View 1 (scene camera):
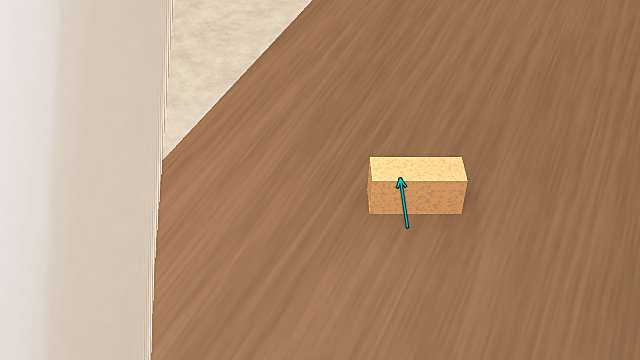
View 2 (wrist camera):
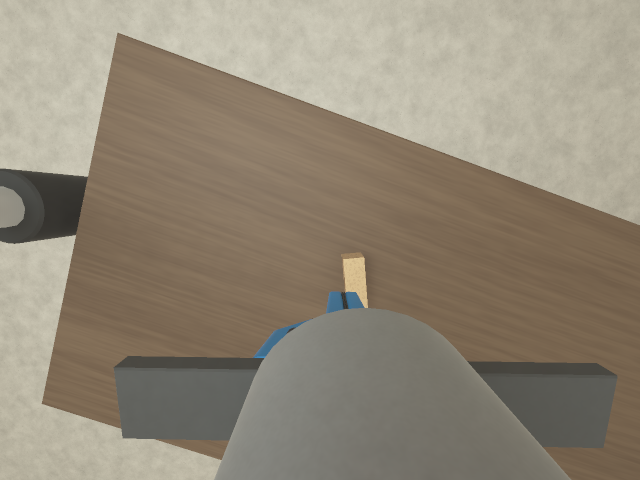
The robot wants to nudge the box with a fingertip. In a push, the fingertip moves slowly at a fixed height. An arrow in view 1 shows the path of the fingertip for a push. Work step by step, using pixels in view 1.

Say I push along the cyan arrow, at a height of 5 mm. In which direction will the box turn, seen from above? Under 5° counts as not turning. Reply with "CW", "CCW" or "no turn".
Center of mass: [415, 185]
Path: [407, 227] to [400, 178]
Looking along the push, its line passes 8 mm left of the center of mass.
Pushing on the left turns it clockwise.
Answer: CW
